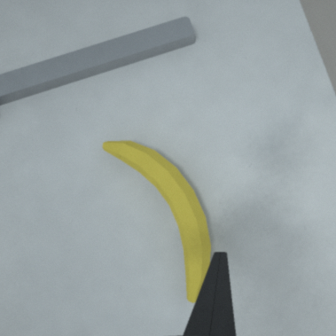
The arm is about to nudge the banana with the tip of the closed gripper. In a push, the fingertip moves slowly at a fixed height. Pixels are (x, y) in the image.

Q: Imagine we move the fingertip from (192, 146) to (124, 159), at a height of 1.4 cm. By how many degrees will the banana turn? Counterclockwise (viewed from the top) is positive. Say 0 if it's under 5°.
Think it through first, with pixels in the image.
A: In the image, it goes mostly left.
The center of mass is at (172, 203).
The push's line passes above the center of mass.
Pushing left, above the center of mass, turns it counterclockwise.
Answer: 14
